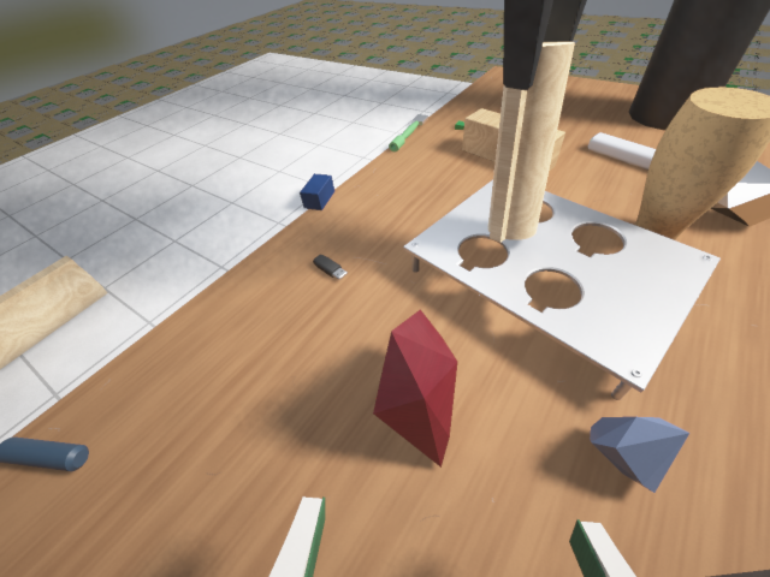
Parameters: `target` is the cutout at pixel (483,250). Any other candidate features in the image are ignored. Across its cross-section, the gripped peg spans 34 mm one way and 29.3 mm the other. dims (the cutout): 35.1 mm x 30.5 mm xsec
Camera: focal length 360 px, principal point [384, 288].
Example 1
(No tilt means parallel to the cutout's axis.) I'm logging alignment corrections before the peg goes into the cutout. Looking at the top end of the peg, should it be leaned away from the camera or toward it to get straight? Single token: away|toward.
toward

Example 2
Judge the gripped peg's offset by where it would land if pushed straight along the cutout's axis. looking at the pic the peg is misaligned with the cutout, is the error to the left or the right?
to the right

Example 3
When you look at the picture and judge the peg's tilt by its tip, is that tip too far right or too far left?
The tip is too far right.

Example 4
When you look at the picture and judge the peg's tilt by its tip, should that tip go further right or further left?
The tip should go further left.

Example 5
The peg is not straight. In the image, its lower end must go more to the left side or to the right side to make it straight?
left

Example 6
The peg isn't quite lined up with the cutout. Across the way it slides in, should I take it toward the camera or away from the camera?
toward
